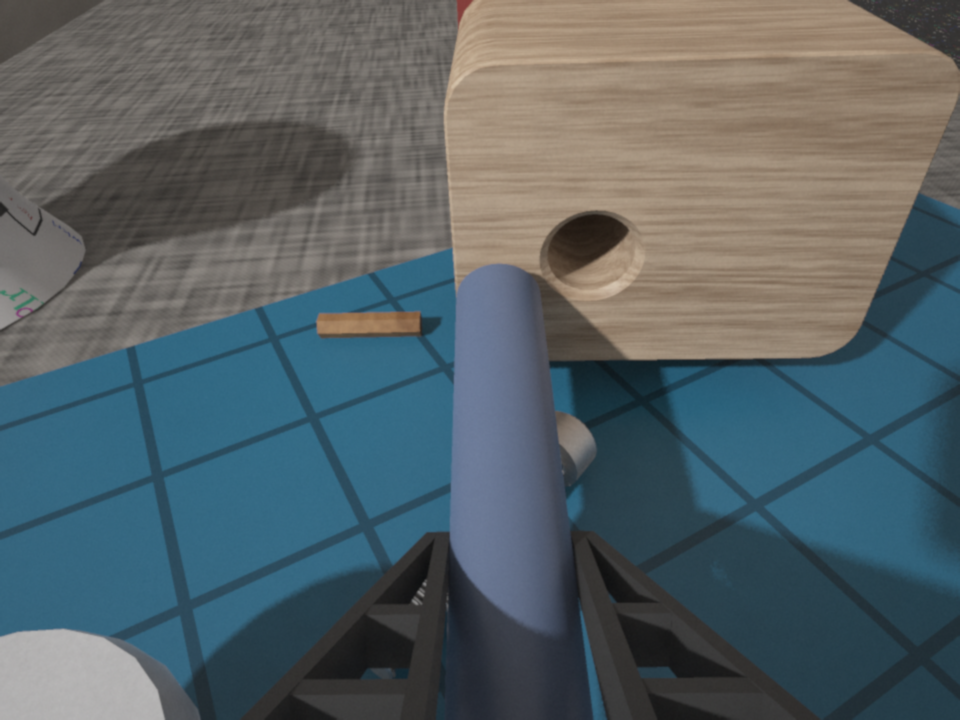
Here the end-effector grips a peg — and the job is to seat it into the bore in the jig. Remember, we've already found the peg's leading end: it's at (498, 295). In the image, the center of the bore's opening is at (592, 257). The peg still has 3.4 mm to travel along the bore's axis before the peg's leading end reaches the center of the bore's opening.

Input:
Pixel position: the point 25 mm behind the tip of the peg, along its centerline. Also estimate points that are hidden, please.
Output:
(501, 372)
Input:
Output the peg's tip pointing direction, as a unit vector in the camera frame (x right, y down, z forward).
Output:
[-0.01, -0.68, 0.73]
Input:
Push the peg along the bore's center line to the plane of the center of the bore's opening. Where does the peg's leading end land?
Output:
(498, 287)
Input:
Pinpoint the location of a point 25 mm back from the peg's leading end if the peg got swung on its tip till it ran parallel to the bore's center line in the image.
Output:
(498, 367)
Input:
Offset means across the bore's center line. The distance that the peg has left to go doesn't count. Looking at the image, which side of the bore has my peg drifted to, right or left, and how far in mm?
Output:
Left, 21.9 mm
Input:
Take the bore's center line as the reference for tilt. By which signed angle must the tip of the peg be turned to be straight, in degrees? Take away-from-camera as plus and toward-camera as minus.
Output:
+3.3°
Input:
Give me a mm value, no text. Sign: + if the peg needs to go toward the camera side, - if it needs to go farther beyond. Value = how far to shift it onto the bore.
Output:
5.3
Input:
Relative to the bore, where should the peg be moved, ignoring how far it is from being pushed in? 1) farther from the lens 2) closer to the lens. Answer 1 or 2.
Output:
2
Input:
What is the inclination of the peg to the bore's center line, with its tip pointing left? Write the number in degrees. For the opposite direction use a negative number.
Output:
1.4
